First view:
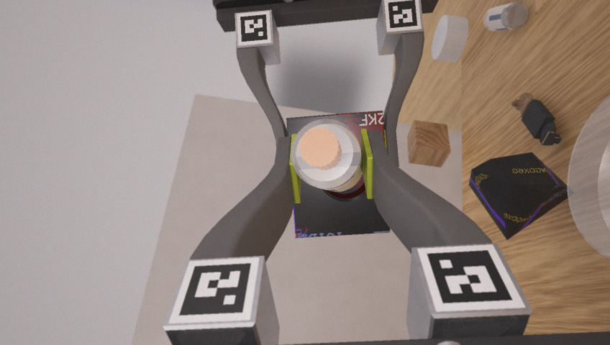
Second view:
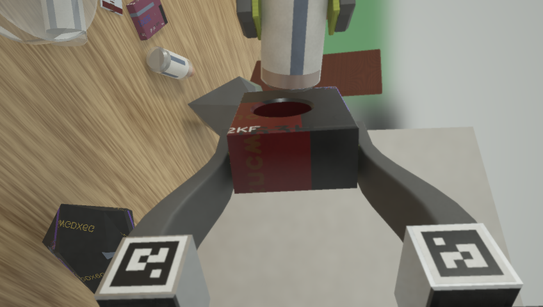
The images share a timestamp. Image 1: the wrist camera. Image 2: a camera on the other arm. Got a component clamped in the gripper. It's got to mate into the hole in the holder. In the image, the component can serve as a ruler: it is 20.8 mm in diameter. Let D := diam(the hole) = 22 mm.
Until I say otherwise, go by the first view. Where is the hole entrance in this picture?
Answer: (345, 173)
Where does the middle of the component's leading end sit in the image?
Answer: (337, 166)
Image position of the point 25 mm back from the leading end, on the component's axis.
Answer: (331, 159)
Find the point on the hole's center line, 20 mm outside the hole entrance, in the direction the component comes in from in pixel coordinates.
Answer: (348, 177)
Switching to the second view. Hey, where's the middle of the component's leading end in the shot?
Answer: (290, 83)
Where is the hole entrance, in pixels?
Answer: (282, 107)
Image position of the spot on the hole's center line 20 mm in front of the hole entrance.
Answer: (278, 52)
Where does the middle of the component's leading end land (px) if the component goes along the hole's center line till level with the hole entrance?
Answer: (291, 109)
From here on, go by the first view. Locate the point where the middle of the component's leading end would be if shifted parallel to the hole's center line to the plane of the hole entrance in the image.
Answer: (337, 165)
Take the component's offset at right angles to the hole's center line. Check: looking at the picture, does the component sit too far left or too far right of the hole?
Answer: Too far left
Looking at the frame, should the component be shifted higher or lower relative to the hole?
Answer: Lower
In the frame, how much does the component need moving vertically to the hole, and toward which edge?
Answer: 4 mm, toward the bottom edge
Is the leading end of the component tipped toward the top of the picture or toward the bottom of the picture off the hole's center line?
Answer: down
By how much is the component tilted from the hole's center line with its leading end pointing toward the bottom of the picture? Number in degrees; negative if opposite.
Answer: +8
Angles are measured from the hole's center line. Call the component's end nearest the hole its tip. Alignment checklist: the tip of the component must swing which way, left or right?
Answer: left
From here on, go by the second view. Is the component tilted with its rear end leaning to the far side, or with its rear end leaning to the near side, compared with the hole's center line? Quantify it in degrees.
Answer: 8° to the near side
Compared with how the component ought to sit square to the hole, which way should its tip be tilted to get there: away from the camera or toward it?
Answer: Toward it
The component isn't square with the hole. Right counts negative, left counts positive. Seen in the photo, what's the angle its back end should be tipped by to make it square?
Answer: 6°
